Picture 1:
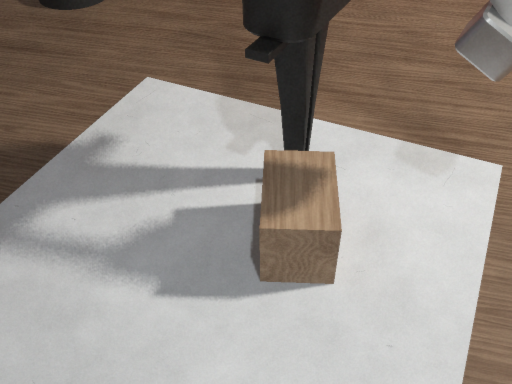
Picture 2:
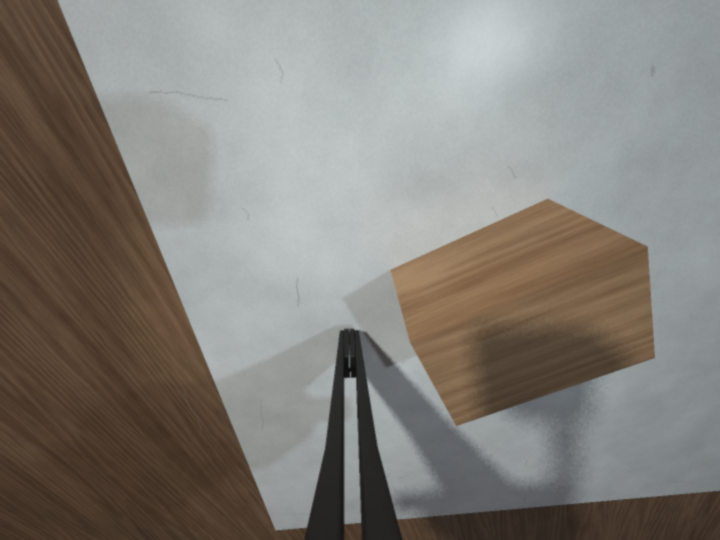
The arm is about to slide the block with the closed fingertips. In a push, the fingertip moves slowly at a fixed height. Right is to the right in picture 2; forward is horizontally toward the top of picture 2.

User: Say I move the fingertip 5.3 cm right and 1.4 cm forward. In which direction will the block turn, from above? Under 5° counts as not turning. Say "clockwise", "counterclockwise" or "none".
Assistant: counterclockwise
